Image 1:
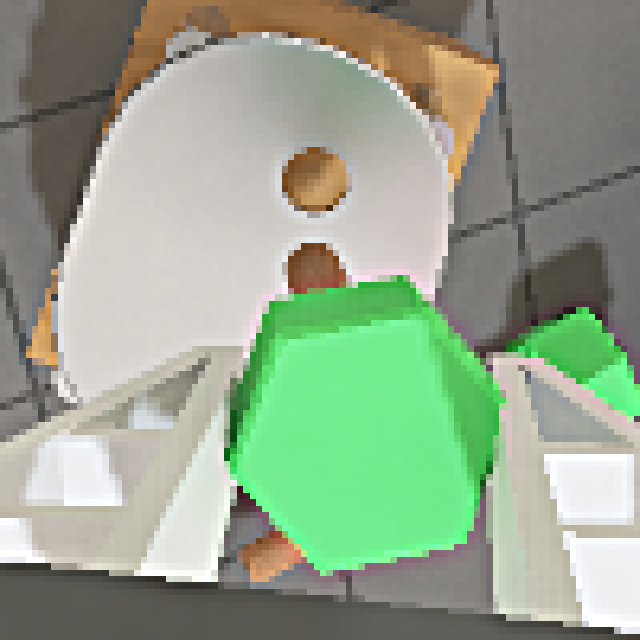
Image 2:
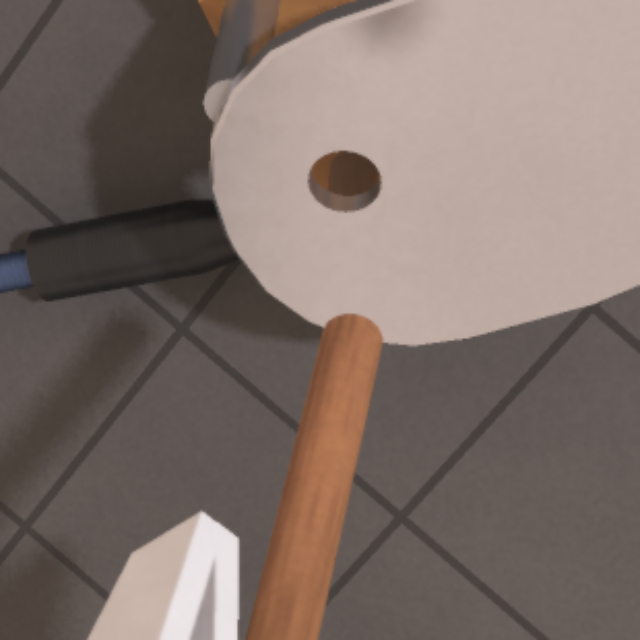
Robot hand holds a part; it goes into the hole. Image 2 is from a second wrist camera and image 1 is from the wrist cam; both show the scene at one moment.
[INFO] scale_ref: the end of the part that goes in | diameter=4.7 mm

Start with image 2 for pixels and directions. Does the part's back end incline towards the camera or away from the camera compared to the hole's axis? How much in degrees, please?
1° towards

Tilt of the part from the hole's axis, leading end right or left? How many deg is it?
4° right

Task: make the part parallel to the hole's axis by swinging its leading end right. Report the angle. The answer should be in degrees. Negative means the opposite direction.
-4

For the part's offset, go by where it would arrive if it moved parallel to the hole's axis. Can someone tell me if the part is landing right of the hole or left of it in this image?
It's landing right of it.

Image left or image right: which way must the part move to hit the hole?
Image left

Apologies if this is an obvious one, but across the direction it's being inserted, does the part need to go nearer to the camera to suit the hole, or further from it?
further

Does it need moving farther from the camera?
Yes.
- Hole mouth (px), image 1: x=315, y=181
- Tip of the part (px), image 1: x=313, y=269
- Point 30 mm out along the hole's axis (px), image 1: x=313, y=251
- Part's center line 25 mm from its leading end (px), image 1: x=336, y=338
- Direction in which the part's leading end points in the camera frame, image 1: [-0.13, -0.22, 0.97]
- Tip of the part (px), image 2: x=353, y=335
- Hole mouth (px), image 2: x=344, y=181
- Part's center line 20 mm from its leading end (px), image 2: x=312, y=507
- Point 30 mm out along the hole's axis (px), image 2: x=316, y=413
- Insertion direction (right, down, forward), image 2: [0.10, -0.72, 0.68]
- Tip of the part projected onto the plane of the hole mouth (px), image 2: x=371, y=163
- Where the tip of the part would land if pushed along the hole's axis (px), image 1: x=314, y=212

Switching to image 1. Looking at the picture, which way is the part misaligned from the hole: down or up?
Down

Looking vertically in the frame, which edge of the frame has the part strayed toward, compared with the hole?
The bottom edge
